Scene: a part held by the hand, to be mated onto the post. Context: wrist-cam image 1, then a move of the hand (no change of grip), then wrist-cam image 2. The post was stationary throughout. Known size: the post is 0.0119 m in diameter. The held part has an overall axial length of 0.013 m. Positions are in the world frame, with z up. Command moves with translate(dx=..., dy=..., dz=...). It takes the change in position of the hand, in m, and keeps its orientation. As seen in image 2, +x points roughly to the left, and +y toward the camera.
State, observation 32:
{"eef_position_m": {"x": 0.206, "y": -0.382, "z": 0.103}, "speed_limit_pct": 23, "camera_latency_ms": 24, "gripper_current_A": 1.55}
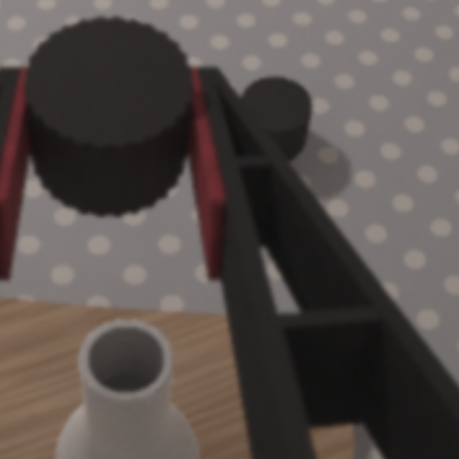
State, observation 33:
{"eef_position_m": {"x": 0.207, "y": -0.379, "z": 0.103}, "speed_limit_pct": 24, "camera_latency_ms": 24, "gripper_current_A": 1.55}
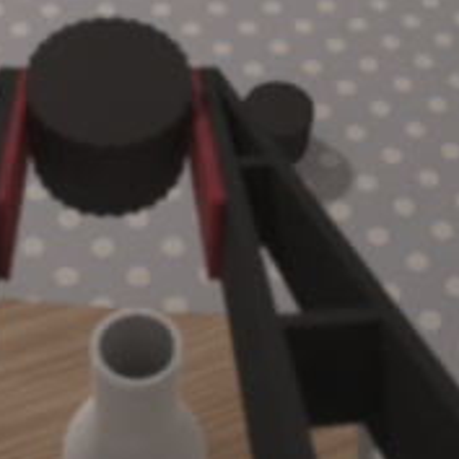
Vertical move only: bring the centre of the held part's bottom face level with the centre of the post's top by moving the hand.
translate(dx=0.000, dy=0.000, dz=-0.031)
